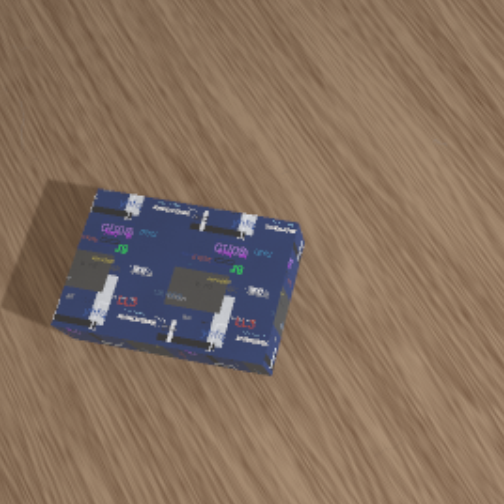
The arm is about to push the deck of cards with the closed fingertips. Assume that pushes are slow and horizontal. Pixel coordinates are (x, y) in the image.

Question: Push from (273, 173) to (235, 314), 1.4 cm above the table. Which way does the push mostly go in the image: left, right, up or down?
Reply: down

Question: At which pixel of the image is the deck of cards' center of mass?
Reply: (184, 281)

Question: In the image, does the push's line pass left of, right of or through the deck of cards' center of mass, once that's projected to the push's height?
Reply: Right of it

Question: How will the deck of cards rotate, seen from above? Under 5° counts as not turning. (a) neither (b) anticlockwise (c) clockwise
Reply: c
